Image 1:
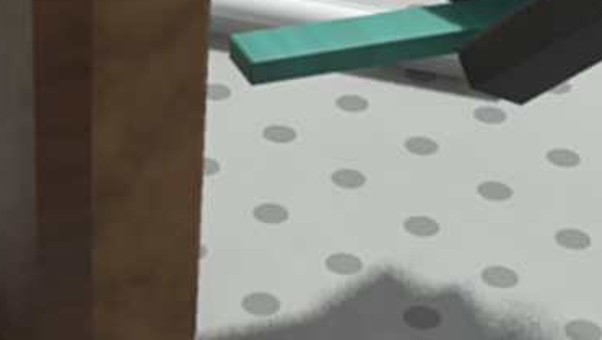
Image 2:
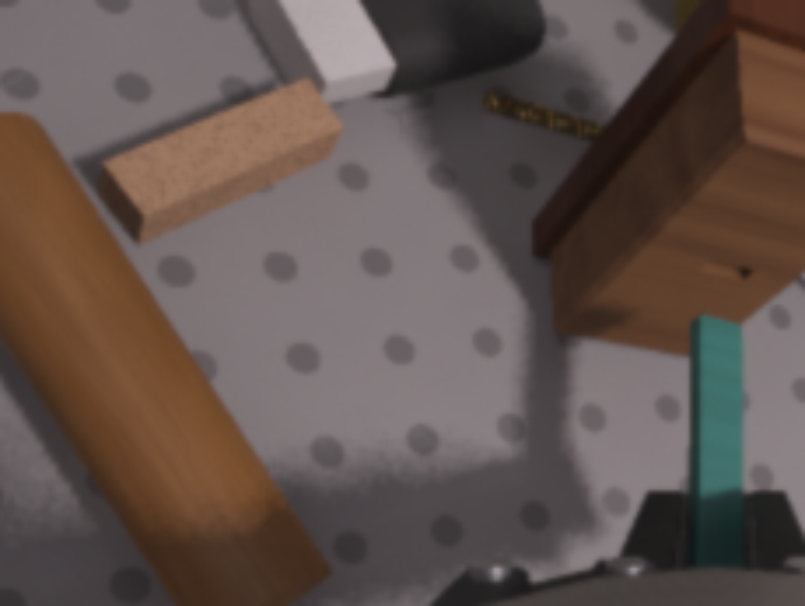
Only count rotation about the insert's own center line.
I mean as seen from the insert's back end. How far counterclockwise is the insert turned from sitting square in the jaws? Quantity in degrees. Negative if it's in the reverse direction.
-30.6
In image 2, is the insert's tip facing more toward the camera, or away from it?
away
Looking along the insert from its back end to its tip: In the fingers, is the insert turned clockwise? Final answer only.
yes
